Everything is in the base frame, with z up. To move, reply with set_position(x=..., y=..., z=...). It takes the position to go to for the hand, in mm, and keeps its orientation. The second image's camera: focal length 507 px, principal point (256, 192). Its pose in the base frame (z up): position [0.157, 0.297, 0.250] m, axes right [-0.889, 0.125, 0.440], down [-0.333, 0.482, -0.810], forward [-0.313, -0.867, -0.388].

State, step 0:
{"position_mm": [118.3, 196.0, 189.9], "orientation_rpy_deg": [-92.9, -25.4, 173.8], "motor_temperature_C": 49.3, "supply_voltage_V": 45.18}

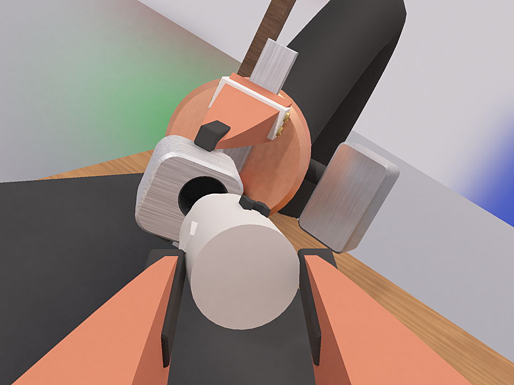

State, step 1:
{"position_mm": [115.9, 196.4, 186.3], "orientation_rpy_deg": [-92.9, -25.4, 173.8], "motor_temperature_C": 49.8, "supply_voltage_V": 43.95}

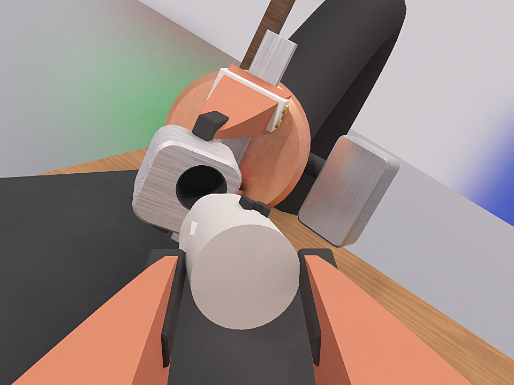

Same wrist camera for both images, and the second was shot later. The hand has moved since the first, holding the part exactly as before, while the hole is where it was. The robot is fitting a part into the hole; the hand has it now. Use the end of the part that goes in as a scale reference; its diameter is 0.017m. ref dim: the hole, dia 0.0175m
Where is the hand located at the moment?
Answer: [115.9, 196.4, 186.3]

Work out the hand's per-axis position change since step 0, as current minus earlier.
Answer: [-2.4, 0.4, -3.6]

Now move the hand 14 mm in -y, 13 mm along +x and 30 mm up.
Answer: set_position(x=128.9, y=182.4, z=216.3)
